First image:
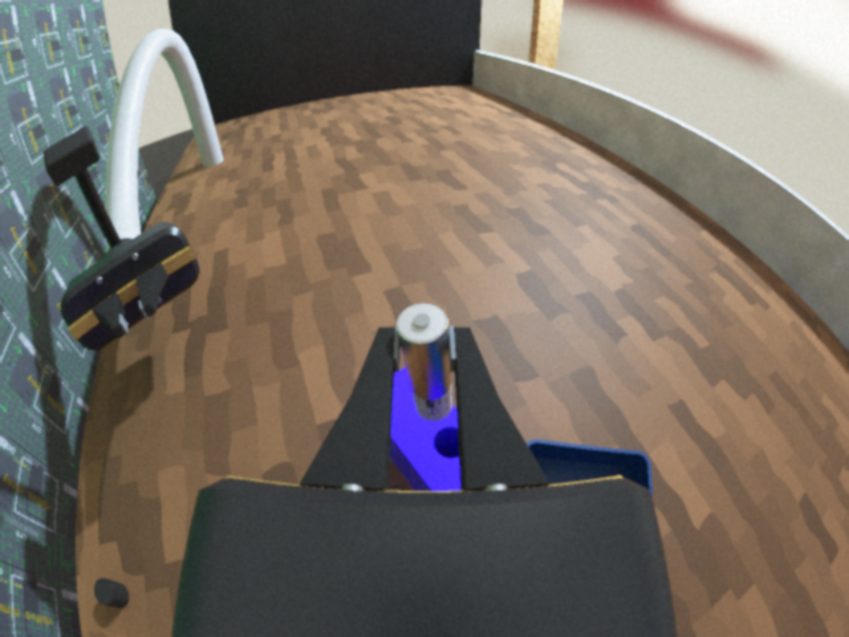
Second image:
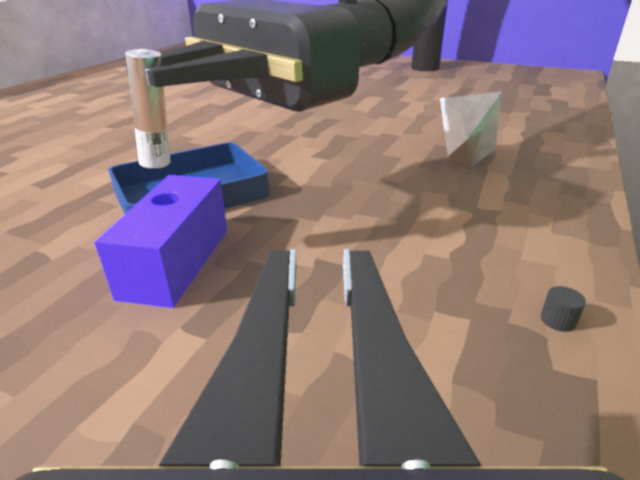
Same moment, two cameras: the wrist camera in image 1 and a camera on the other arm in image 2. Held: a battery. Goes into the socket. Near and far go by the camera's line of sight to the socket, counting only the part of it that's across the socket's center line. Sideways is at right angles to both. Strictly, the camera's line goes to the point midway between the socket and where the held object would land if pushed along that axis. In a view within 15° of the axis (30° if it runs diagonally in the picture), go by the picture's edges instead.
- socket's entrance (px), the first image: [450, 442]
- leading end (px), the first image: [434, 404]
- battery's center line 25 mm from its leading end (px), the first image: [430, 379]
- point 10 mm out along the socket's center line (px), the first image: [451, 434]
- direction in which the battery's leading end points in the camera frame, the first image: [0.09, 0.64, 0.77]
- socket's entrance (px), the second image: [166, 198]
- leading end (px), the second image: [155, 162]
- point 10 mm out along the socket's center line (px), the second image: [163, 185]
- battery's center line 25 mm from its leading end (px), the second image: [150, 123]
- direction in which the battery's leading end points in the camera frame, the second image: [-0.10, 0.83, 0.55]
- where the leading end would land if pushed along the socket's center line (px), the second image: [164, 206]
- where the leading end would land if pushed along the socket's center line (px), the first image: [432, 433]
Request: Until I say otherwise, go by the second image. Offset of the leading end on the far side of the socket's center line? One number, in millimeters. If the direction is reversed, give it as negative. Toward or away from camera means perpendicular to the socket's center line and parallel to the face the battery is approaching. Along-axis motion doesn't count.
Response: -11.5
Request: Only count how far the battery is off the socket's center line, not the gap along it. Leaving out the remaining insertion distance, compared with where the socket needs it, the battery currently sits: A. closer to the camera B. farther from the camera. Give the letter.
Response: A
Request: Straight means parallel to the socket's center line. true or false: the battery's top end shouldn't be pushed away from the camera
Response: false
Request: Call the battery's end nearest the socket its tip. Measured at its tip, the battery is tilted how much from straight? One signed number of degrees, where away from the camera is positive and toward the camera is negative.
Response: +3°
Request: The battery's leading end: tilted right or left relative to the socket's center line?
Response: left
